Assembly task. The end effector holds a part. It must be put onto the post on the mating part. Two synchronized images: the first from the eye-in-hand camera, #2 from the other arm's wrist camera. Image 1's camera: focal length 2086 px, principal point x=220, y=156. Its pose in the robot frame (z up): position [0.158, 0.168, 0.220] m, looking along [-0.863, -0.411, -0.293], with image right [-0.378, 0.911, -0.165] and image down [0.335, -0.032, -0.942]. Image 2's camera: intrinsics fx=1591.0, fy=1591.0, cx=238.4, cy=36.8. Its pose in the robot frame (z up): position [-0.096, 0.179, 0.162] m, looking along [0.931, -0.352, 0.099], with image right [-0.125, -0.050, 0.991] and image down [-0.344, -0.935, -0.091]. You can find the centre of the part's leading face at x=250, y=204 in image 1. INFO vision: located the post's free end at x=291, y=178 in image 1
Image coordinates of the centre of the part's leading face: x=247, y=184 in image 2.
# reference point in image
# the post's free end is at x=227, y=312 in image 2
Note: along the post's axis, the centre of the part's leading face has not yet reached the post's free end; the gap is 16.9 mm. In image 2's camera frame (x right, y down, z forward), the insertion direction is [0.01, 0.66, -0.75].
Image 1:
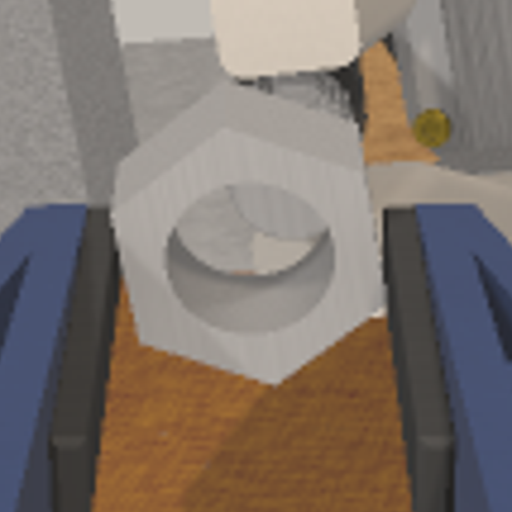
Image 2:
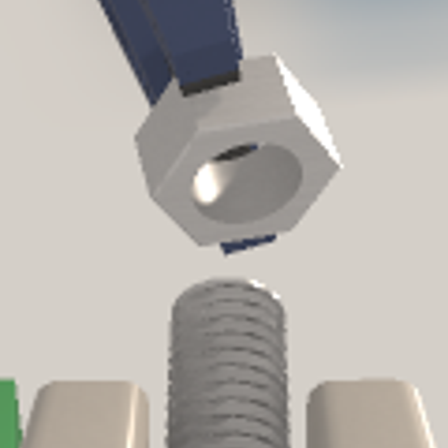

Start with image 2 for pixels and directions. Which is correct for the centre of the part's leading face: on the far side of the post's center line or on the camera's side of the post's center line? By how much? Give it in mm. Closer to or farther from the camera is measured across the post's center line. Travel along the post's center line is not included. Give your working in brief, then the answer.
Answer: Leading end at x=247, y=184, post at x=227, y=312
Gap along the axis ≈ 16.9 mm
Pushed straight on, it lands at x=249, y=328
Its miss has a component of 16.4 px away from the camera
Scale that way ≈ 7.41 px/mm
Offset = 16.4 / 7.41 = 2.2 mm
Final answer: Far side, 2.2 mm
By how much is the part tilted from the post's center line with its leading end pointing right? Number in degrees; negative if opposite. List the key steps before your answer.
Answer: Leading end at x=247, y=184
10 mm back along its center line: x=223, y=112
If it were straight, that would be at x=246, y=110
The difference has a component of 22.8 px left
At about 10.15 px/mm, that's 22.8 / 10.15 = 2.2 mm
Its rear end leans asin(2.2 / 10) = 13° that way, so its leading end points right
Final answer: 13
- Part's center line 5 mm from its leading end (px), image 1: x=250, y=236
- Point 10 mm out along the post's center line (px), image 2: x=227, y=223
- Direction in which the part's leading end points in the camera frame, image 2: [0.23, 0.64, -0.73]
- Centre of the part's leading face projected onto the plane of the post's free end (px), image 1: x=258, y=159
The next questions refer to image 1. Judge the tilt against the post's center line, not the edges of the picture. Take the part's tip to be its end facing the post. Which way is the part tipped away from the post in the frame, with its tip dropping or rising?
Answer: rising
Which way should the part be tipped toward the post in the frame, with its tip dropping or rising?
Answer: dropping
